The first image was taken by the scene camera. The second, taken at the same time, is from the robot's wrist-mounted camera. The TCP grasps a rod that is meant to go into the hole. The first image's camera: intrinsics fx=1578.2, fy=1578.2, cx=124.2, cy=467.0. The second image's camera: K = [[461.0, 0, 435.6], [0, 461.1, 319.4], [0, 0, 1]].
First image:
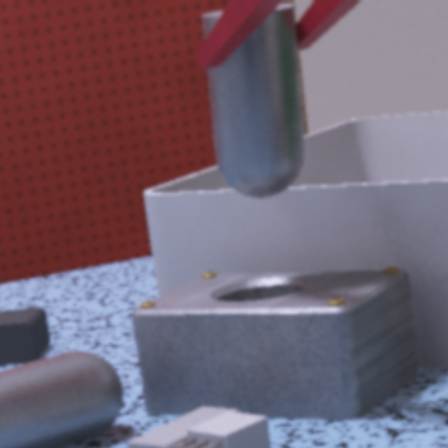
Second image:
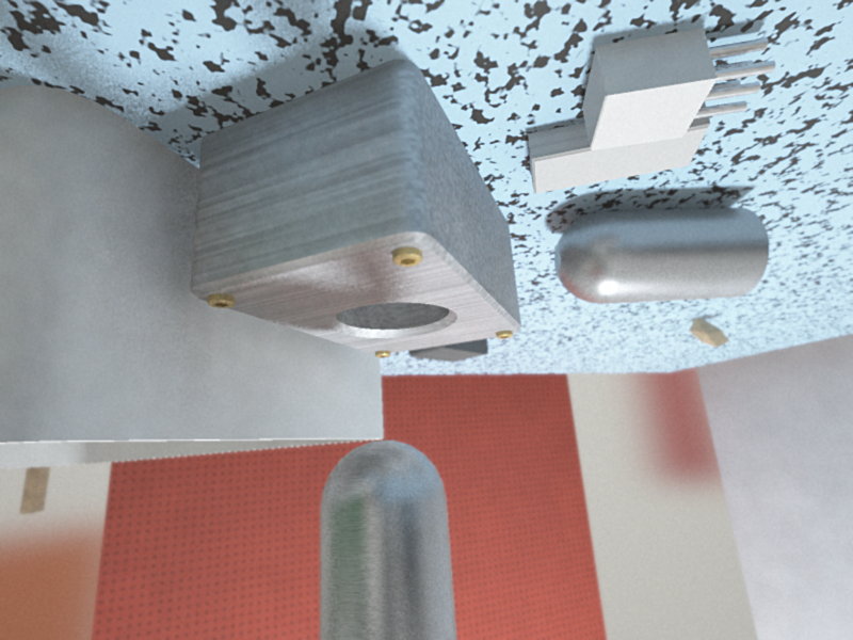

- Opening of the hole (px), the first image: (260, 289)
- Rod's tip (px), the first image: (264, 196)
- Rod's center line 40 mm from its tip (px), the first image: (253, 73)
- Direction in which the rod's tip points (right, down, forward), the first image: [0.12, 0.93, 0.34]
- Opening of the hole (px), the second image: (393, 322)
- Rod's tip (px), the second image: (381, 441)
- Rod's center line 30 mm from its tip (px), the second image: (386, 578)
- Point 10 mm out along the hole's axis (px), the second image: (395, 359)
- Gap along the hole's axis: 30.8 mm
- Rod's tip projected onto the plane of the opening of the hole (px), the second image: (377, 320)
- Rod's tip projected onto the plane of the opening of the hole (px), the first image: (274, 287)
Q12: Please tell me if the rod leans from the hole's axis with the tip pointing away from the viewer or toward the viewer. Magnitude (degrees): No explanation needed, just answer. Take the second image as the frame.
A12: Away, 3 degrees
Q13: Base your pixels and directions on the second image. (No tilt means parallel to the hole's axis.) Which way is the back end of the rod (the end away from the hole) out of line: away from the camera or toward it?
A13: Toward it
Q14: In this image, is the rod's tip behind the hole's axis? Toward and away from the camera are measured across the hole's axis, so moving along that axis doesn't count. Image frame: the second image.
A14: No
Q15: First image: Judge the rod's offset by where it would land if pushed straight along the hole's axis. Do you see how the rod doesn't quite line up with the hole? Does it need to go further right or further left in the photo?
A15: It needs to go further left.
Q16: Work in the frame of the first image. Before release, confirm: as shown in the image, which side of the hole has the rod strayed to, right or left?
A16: Right
